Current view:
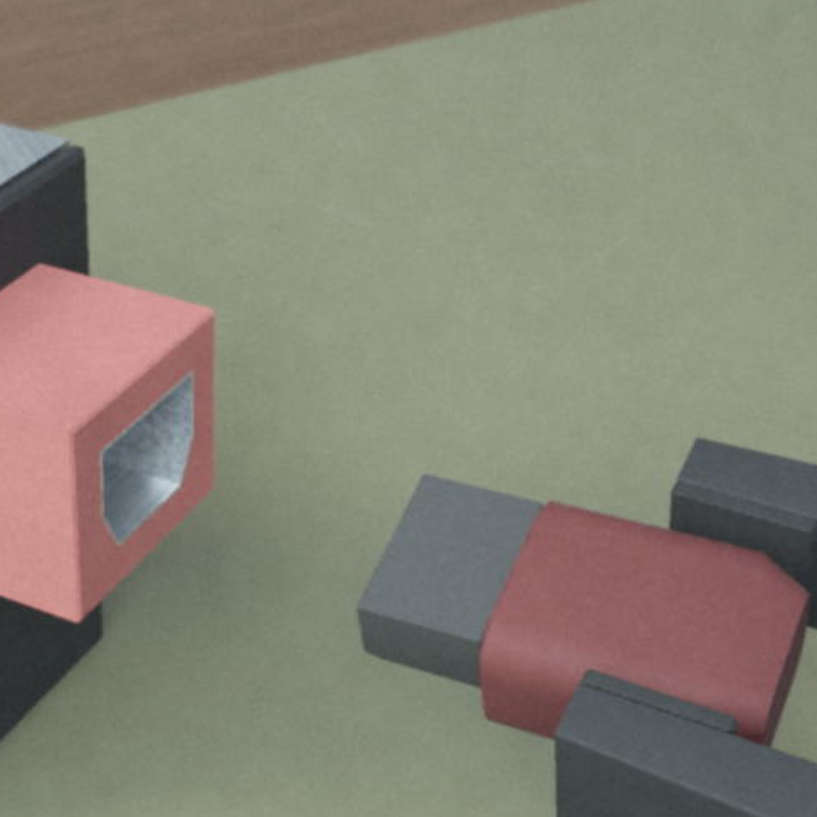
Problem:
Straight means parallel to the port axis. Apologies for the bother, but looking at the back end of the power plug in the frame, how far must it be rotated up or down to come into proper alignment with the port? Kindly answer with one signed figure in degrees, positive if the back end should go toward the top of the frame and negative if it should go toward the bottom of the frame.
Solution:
-2°

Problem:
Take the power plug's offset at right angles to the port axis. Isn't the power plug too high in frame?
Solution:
No

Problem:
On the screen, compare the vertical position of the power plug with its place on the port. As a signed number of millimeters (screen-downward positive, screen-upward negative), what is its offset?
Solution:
+4 mm

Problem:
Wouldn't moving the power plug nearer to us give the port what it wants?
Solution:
Yes
